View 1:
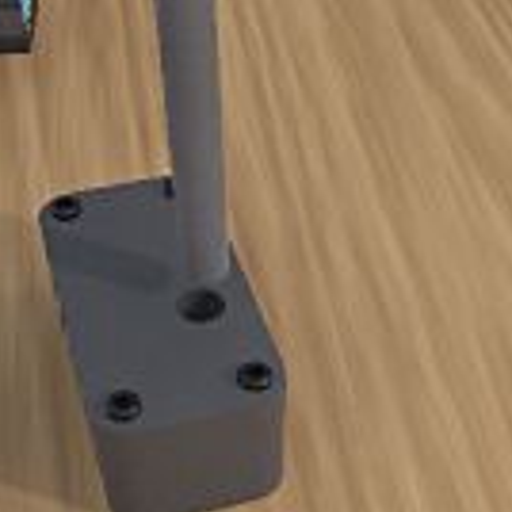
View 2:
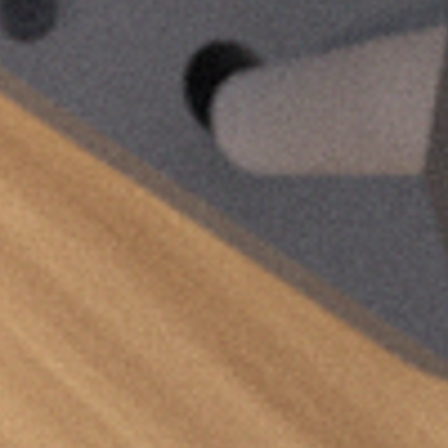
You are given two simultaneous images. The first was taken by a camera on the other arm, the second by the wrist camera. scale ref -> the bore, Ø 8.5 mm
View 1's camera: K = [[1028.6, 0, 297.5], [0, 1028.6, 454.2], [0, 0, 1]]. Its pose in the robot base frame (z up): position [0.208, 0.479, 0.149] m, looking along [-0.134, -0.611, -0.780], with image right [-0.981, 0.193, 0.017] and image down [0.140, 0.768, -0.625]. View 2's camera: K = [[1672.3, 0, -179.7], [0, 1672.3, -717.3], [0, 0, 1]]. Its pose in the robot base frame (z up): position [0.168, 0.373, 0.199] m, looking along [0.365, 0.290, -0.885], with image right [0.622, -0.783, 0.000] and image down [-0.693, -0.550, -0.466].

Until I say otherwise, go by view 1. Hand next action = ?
Move the held tube 0.0014 m to the left and 0.0027 m nearer to the camera. Then push it straight in.
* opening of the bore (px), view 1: (200,305)
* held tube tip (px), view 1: (205,267)
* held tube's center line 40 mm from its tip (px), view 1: (188,47)
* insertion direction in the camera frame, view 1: [-0.02, 0.63, 0.78]
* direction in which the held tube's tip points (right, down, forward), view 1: [-0.01, 0.63, 0.78]
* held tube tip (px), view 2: (258,121)
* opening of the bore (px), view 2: (229,89)
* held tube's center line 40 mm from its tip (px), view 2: (398,105)
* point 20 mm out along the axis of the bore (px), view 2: (281,79)
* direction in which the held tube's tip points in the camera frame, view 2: [-0.01, 0.47, 0.88]
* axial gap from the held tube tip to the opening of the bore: 0.0062 m
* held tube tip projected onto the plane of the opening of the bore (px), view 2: (243,123)
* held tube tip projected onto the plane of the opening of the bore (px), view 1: (207,294)
